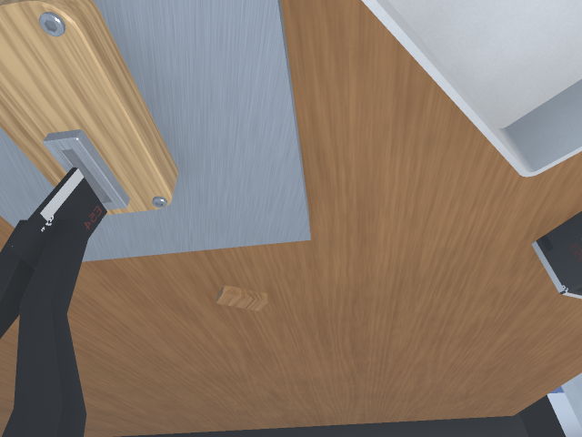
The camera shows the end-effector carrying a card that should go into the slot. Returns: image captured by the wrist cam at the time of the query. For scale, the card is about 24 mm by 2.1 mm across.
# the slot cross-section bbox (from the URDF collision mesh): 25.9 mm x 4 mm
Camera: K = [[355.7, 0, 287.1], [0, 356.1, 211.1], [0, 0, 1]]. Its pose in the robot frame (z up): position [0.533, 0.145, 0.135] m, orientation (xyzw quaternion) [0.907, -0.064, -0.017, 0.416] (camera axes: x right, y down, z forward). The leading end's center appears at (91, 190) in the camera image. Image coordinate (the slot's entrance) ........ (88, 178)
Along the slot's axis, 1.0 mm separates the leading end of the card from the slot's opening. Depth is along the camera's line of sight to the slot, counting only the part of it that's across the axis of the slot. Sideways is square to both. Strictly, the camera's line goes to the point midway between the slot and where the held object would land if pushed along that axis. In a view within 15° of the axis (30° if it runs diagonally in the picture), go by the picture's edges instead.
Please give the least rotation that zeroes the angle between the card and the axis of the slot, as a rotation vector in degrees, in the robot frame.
[-1, 15, 0]

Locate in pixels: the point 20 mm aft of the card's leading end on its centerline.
(57, 235)

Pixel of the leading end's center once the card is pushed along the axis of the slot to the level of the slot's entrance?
(92, 188)

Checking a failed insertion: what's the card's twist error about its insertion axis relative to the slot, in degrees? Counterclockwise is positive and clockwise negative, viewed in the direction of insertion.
-7.4°

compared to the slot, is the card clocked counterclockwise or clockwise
clockwise

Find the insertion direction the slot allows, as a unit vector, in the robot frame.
[0.00, 0.00, -1.00]

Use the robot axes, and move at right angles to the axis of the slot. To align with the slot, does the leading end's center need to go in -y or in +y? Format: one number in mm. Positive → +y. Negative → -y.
4.9

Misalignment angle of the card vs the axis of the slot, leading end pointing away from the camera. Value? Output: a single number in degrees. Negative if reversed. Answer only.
-11.8

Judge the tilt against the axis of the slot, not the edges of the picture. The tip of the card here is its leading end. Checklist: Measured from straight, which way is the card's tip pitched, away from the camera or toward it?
The tip is pitched 11.8° toward the camera.

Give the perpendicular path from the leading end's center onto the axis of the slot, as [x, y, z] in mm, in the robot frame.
[1.3, 4.9, 0.0]

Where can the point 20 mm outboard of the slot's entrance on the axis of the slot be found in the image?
(66, 222)

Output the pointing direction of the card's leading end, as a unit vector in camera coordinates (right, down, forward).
[0.24, -0.77, 0.59]

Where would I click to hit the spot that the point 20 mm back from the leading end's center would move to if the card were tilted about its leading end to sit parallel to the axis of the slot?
(70, 234)

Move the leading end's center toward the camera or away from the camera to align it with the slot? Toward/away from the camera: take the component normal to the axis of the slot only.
toward

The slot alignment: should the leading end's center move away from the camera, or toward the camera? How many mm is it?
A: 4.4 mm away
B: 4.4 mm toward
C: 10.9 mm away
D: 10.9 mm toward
B
